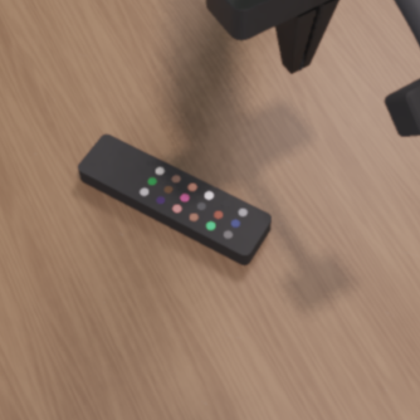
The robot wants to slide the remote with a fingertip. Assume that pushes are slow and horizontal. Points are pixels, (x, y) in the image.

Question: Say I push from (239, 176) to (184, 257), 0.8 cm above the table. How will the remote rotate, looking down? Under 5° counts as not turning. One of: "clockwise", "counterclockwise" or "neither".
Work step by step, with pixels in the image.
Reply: In the image, it goes mostly down.
The center of mass is at (173, 197).
The push's line passes right of the center of mass.
Pushing down, right of the center of mass, turns it clockwise.
Answer: clockwise
